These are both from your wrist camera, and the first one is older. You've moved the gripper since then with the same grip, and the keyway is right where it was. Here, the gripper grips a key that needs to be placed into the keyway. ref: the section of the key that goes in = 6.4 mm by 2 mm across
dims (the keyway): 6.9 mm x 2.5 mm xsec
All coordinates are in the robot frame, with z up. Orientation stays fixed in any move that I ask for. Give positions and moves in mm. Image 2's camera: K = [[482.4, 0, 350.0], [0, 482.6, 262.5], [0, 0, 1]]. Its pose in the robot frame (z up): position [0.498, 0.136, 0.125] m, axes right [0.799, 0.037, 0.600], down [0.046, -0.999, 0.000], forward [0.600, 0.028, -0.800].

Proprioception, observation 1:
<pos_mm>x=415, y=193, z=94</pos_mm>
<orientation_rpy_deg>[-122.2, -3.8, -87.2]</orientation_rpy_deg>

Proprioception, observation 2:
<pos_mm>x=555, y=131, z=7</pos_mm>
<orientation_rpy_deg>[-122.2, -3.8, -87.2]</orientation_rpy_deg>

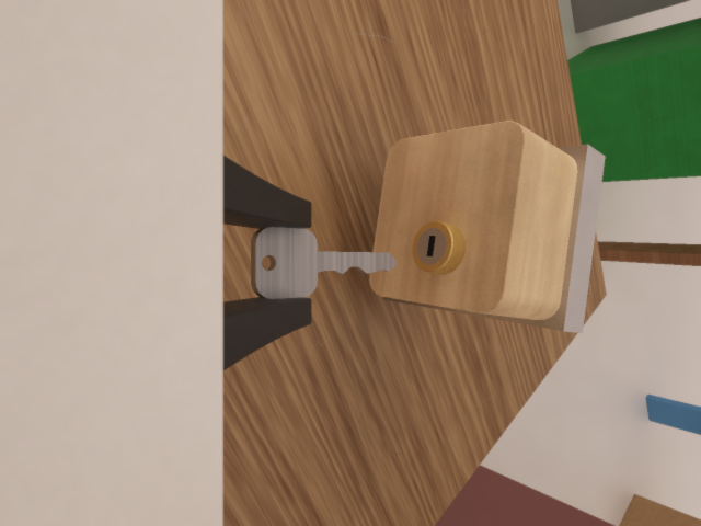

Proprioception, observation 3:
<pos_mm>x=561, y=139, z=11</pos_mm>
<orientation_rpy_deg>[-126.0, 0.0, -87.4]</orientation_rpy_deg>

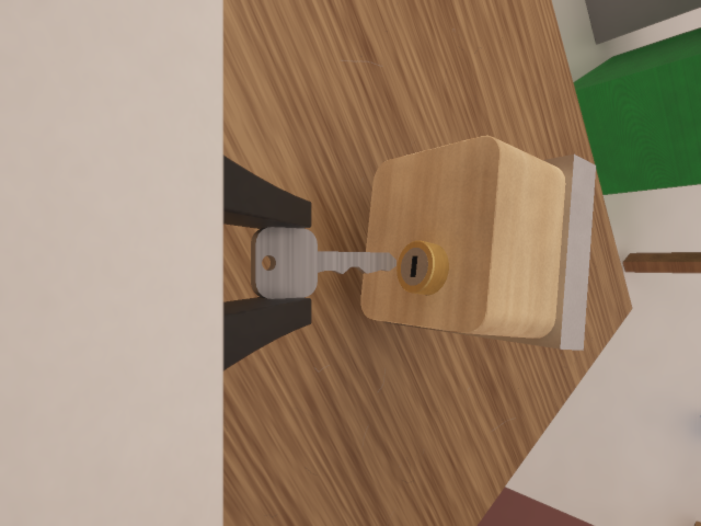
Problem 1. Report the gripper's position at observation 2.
x=555, y=131, z=7
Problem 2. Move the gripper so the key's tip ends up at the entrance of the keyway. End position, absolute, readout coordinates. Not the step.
x=569, y=138, z=12
